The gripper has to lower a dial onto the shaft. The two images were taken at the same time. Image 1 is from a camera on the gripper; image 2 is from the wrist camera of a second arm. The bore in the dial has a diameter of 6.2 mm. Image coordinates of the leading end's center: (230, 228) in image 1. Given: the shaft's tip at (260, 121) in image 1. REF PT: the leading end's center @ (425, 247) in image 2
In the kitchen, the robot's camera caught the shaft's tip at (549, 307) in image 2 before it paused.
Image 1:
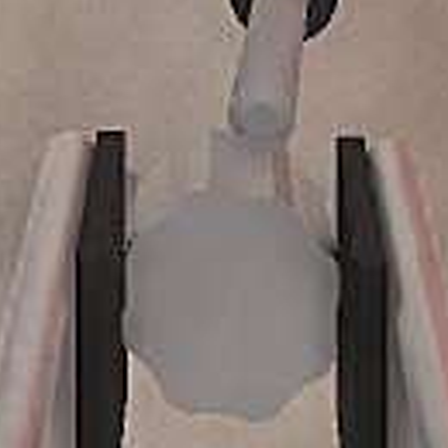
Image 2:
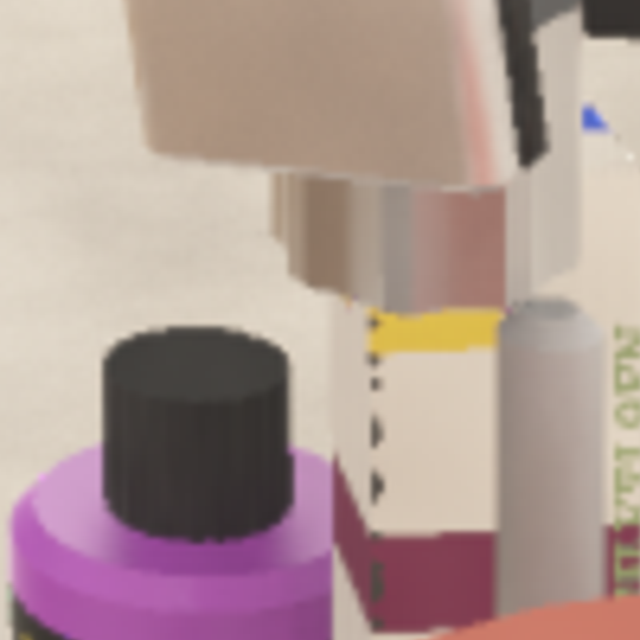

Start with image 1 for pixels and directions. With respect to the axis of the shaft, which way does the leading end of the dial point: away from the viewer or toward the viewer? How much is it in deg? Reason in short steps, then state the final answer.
Leading end at (230, 228)
10 mm back along its center line: (231, 275)
If it were straight, that would be at (221, 279)
The difference has a component of 6.3 px toward the viewer
At about 12.75 px/mm, that's 6.3 / 12.75 = 0.5 mm
Its tail end leans asin(0.5 / 10) = 3° that way, so its leading end points away from the viewer
So: Away, 3°
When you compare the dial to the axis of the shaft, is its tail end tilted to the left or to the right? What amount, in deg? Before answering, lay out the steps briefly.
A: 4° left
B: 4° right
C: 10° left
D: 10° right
Leading end at (230, 228)
10 mm back along its center line: (231, 275)
If it were straight, that would be at (221, 279)
The difference has a component of 8.8 px to the right
At about 12.67 px/mm, that's 8.8 / 12.67 = 0.7 mm
Its tail end leans asin(0.7 / 10) = 4° that way, so its leading end points to the left
So: B
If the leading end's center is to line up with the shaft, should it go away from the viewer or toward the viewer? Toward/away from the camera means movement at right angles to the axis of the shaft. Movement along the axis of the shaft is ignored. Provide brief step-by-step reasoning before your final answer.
Image 1: leading end at (230, 228), shaft at (260, 121)
Image 2: leading end at (425, 247), shaft at (549, 307)
Let g be the gap along the axis, d the offset away from image 1's camera, and s the offset to the right in image 1
s ≈ -0.9 mm
In image 1 it looks 8.9 mm out along the axis: 0.33 g + 0.95 d + 0.01 s = 8.9
In image 2 it looks 3.0 mm out along the axis: 0.93 g + 0.21 d - 0.3 s = 3.0
Solving: g = 0.9 mm, d = 9.1 mm
So: Toward
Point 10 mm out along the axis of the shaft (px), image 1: (253, 164)
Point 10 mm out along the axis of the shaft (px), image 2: (549, 131)
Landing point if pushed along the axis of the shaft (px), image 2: (425, 261)
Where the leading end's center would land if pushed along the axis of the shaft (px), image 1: (231, 224)
